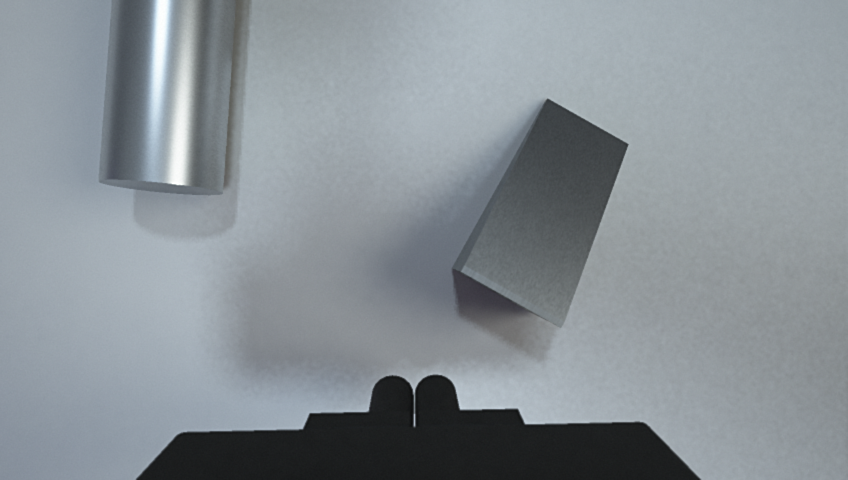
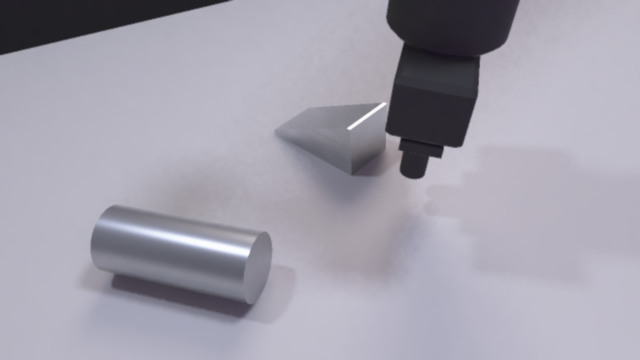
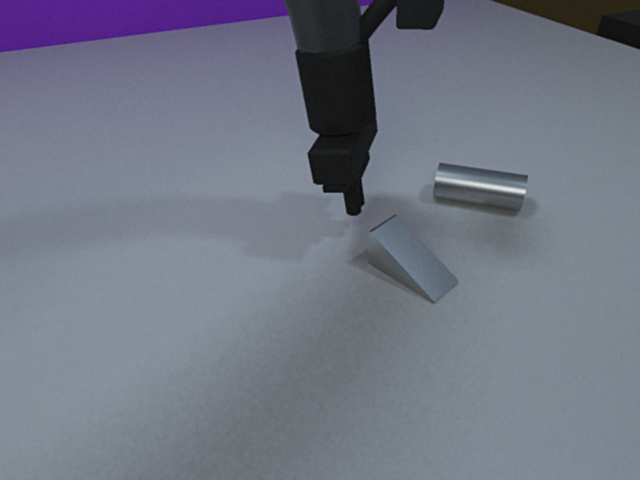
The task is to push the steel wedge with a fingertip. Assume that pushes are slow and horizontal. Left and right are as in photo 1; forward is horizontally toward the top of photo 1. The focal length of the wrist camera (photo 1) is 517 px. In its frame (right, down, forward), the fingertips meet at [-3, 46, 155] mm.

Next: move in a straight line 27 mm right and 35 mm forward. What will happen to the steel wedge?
It slides along with almost no turn.

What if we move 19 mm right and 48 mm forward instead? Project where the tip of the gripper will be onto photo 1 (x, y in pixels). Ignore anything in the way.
[478, 234]

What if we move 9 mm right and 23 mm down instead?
[438, 376]
